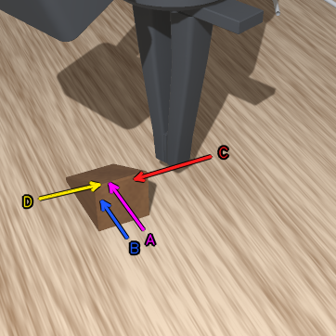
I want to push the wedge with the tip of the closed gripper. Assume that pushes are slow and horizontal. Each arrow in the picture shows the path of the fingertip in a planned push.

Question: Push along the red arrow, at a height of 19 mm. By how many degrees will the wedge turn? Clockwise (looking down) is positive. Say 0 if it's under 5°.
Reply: 10
